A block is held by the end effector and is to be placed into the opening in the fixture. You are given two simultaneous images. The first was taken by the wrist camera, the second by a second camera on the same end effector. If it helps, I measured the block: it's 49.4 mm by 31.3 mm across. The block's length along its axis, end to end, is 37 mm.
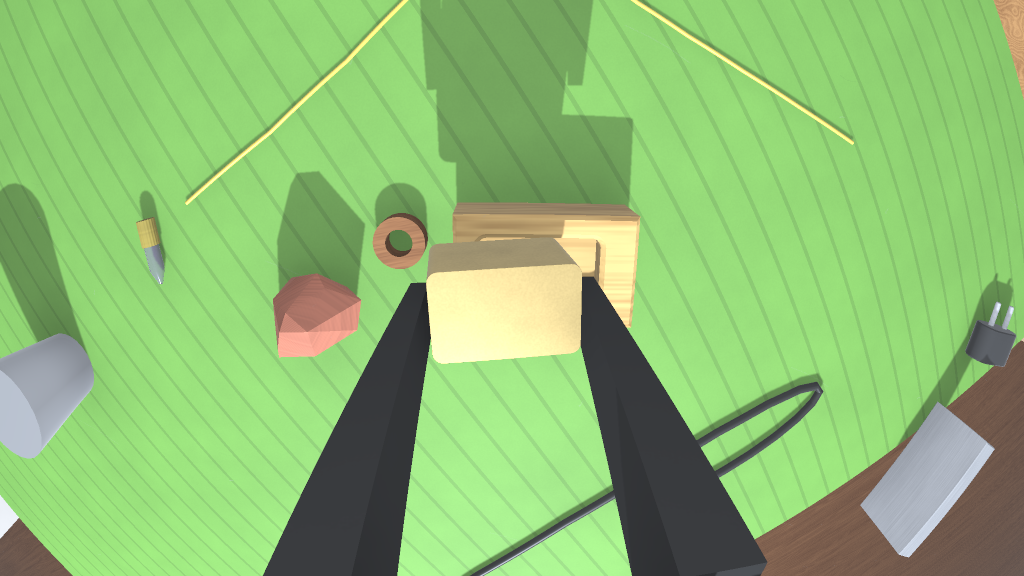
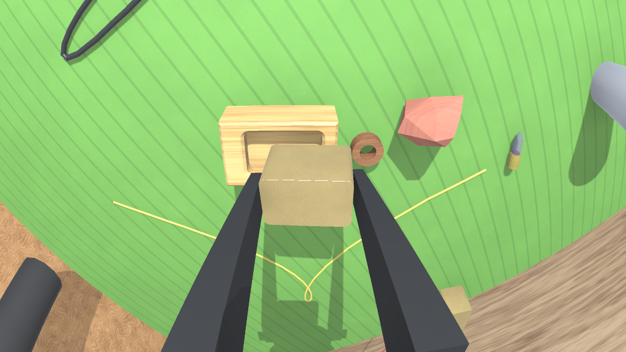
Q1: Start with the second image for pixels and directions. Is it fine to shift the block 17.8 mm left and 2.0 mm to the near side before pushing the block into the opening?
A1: Not yet. Tilt the block's back end 5° right, pivoting on its leading end. Roll it 2° clockwise, as seen from its back end. Then make that move, and slide it straight in.
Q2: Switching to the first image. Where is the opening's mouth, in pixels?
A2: (539,277)
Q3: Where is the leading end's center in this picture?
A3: (495,279)
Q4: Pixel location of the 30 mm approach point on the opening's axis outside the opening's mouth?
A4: (545,302)
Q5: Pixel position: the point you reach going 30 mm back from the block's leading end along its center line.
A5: (503,306)
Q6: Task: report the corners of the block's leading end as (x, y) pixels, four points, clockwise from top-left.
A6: (428,244), (558,236), (558,313), (434,321)
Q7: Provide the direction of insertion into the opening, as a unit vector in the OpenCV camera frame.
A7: [-0.03, -0.32, 0.95]
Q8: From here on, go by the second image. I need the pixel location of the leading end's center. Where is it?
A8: (310,166)
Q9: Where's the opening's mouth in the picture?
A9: (283,155)
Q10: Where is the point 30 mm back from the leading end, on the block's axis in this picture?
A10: (307,195)
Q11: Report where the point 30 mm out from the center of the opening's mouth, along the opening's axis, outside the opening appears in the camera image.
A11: (281,181)
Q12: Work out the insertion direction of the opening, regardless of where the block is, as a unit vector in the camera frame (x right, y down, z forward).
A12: [-0.03, -0.56, 0.83]
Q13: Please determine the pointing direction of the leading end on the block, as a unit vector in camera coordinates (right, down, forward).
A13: [0.06, -0.56, 0.83]
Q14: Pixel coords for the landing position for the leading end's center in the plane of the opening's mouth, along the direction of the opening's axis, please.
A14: (310,158)
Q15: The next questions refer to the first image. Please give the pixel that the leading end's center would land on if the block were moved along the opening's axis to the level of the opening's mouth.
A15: (495,271)
